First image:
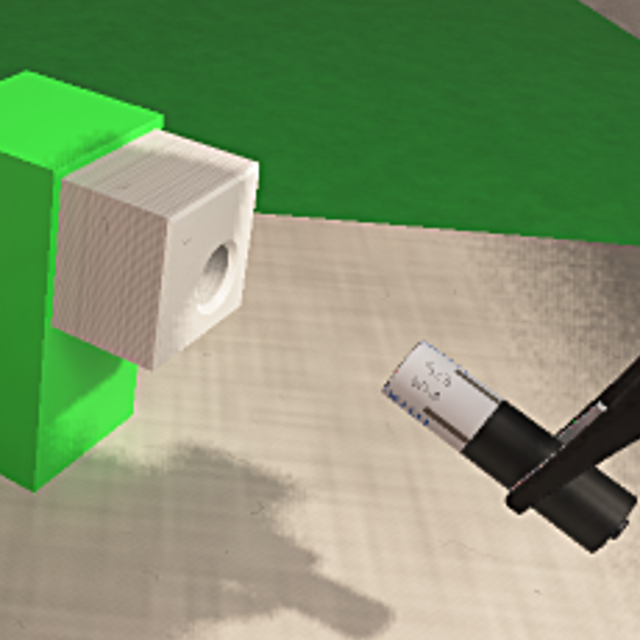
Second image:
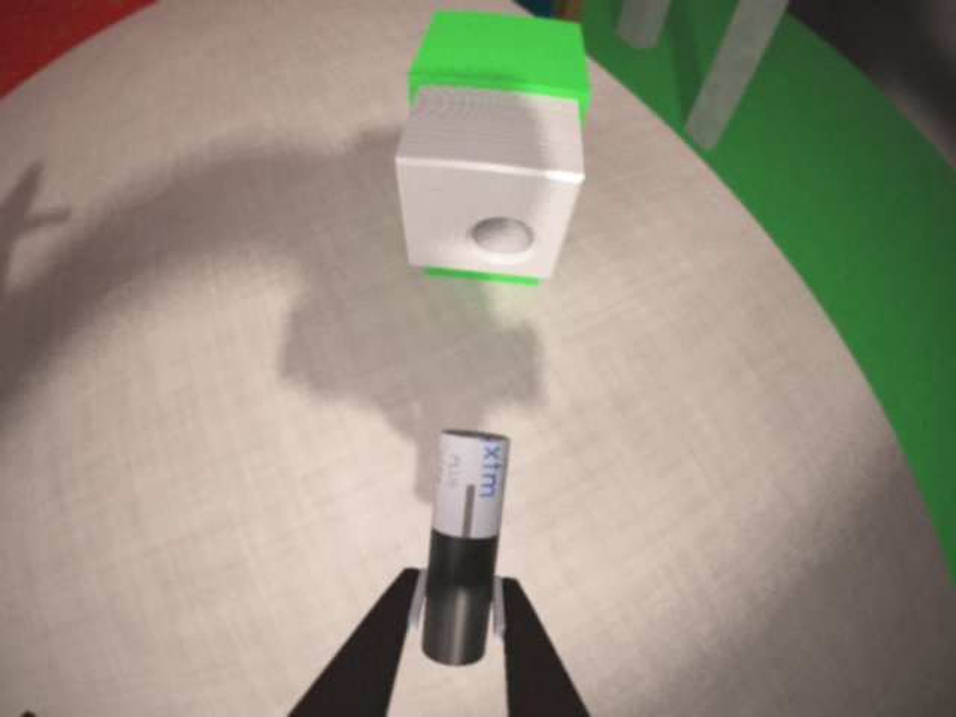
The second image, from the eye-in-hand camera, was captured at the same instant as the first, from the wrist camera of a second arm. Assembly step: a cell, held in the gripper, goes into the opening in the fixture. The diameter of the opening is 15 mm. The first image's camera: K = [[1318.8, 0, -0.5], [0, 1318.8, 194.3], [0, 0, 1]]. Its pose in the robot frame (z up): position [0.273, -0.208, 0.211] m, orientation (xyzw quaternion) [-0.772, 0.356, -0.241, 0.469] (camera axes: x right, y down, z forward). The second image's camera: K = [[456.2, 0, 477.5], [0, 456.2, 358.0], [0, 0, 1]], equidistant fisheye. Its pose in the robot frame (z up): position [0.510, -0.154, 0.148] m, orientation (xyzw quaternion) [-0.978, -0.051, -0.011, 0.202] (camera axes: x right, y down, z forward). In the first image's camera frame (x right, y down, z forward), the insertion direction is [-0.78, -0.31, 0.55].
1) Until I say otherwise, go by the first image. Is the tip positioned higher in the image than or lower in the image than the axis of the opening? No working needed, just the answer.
lower

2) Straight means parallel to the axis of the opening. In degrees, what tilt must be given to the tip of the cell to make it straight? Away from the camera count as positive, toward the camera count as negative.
+11°

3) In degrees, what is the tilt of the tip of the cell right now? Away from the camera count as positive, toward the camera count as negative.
-11°

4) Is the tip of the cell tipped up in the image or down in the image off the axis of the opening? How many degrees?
16° up

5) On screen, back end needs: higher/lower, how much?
Higher, 16°
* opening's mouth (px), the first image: [218, 277]
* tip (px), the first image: [402, 365]
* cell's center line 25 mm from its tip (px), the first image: [505, 443]
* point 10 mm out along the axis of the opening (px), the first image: [256, 293]
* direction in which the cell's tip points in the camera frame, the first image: [-0.72, -0.58, 0.37]
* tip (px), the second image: [475, 433]
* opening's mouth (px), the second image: [502, 242]
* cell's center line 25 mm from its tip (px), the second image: [463, 551]
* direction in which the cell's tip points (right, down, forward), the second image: [0.10, -0.99, 0.07]
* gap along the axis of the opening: 46 mm
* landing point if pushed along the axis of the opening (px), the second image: [493, 247]
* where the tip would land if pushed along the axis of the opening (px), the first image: [212, 289]
